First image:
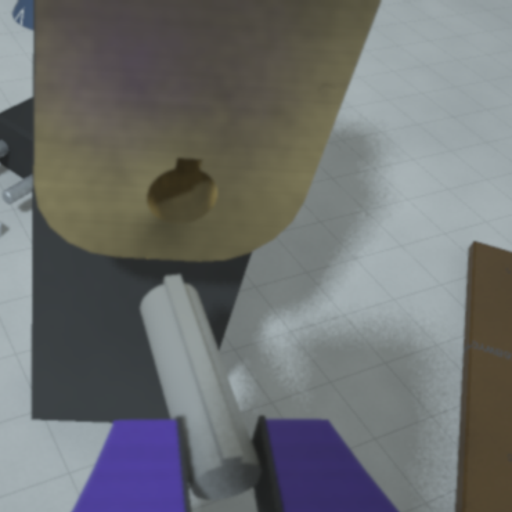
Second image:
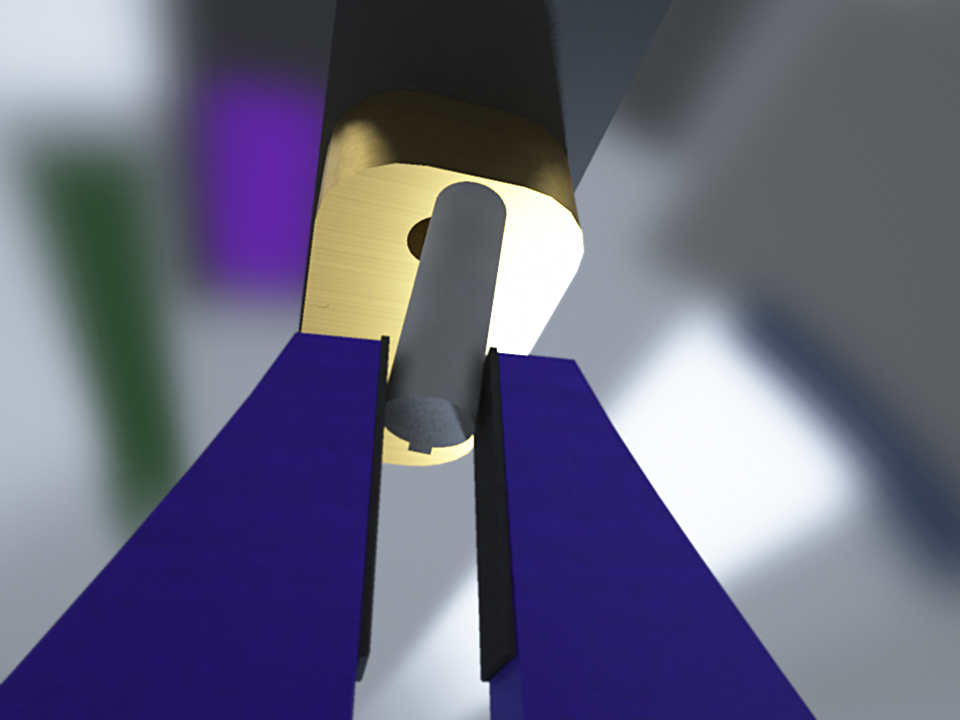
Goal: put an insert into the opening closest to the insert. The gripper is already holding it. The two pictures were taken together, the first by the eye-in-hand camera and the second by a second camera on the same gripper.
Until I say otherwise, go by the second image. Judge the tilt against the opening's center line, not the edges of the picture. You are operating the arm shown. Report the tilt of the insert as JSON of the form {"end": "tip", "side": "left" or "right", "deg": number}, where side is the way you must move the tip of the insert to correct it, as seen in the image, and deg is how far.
{"end": "tip", "side": "left", "deg": 9.0}
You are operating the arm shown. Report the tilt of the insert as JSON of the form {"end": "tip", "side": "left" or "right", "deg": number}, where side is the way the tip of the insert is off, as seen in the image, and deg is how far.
{"end": "tip", "side": "right", "deg": 9.0}
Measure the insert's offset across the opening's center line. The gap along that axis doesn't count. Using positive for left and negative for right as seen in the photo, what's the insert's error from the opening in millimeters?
-4 mm
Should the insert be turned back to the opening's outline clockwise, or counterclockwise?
clockwise
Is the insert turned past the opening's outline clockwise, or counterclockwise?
counterclockwise
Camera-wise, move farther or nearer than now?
Farther
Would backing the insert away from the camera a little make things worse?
No
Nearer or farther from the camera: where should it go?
farther
